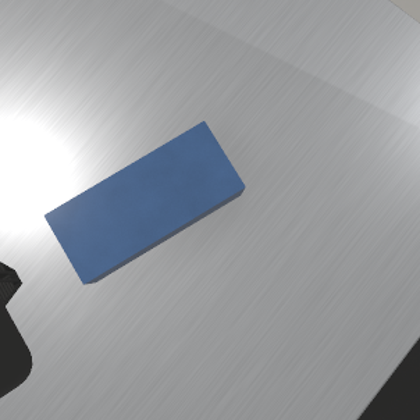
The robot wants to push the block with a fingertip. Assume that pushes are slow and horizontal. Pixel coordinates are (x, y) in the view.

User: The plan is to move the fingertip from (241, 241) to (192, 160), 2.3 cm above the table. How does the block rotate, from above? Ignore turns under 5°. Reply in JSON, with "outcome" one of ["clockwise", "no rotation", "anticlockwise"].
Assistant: {"outcome": "anticlockwise"}
